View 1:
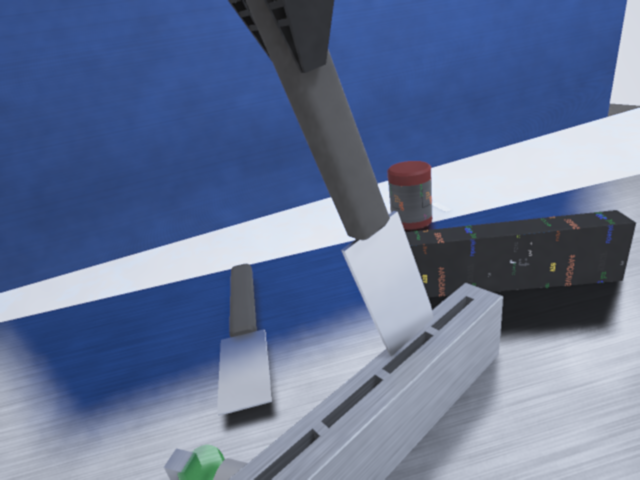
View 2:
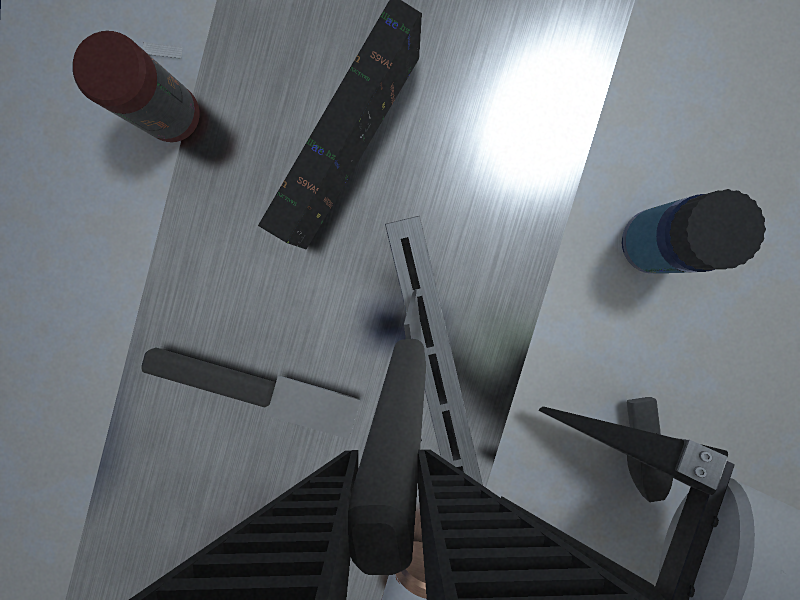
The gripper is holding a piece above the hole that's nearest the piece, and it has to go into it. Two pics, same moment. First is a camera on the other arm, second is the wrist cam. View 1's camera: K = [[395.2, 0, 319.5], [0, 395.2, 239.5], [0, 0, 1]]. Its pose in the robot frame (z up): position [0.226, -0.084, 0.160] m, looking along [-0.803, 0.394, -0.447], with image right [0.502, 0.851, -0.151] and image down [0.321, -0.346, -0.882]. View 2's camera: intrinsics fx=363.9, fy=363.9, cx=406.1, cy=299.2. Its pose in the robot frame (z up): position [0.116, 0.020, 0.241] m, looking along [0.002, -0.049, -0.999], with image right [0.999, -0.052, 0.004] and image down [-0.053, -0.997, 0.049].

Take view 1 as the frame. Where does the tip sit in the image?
(412, 336)

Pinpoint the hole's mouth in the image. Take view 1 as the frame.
(408, 351)

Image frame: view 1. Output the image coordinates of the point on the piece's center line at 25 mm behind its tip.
(395, 292)

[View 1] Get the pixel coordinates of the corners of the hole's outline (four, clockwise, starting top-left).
(381, 368), (425, 331), (433, 335), (390, 374)

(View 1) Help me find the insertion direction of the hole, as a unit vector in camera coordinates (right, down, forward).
[0.15, 0.88, 0.45]

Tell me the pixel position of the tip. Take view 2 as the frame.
(418, 313)

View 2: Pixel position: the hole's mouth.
(424, 321)

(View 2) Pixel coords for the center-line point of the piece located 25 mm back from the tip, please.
(415, 329)

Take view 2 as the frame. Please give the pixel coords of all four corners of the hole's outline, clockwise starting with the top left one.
(414, 297), (422, 295), (434, 346), (426, 348)

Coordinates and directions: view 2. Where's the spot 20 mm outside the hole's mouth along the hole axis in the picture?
(426, 326)

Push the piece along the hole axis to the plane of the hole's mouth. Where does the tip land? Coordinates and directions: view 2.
(417, 312)

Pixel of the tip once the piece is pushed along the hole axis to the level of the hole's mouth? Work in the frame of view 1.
(412, 341)

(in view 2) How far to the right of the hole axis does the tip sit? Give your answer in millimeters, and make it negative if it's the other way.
-3.7

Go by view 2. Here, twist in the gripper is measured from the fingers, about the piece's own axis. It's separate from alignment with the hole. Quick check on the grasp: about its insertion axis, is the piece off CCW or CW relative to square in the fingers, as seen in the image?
CCW

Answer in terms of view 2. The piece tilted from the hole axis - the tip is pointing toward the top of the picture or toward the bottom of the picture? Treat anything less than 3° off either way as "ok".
up

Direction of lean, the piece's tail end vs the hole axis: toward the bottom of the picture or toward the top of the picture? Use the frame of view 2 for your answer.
down

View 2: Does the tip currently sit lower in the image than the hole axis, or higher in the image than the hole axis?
higher

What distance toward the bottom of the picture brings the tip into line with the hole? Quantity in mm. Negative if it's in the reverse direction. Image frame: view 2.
5.2

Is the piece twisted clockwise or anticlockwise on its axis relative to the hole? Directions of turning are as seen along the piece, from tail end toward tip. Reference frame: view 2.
clockwise

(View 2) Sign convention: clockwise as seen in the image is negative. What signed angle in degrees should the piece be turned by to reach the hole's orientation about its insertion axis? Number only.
7.1

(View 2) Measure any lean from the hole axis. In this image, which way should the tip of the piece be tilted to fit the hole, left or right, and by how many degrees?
Left, 5.1 degrees
